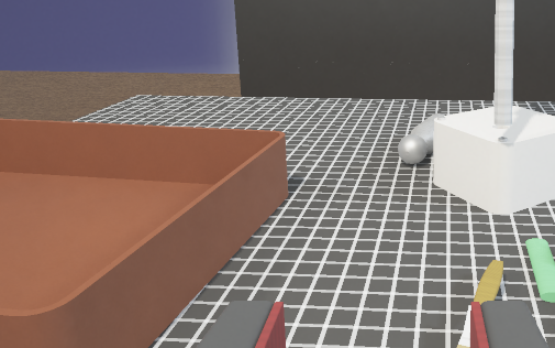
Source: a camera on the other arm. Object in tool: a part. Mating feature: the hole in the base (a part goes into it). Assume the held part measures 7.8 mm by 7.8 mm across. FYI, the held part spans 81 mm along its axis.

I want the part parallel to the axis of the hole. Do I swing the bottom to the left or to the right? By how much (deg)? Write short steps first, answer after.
Bottom at (502, 124)
50 mm back along its center line: (504, 14)
If it were straight, that would be at (507, 14)
The difference has a component of 2.8 px to the left
At about 2.27 px/mm, that's 2.8 / 2.27 = 1.2 mm
Its rear end leans asin(1.2 / 50) = 1° that way, so its bottom points to the right
Answer: Left, 1 degree
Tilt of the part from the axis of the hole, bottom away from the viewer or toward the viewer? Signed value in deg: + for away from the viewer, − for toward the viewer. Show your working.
If it were straight, the part would be seen about 75° from end-on
It's seen about 80° from end-on
Its rear end leans 80 - 75 = 5° away from the viewer, so its bottom points toward the viewer
Answer: -5
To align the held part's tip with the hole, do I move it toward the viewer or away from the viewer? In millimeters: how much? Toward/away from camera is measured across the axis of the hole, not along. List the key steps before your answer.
Bottom at (502, 124), hole at (500, 126)
Gap along the axis ≈ 10.5 mm
Pushed straight in, it lands at (502, 145)
Its miss has a component of 18.6 px toward the viewer
Scale that way ≈ 0.57 px/mm
Offset = 18.6 / 0.57 = 32.6 mm
Answer: Away, 32.6 mm
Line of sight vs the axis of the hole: 74 degrees
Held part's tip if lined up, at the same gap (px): (501, 107)
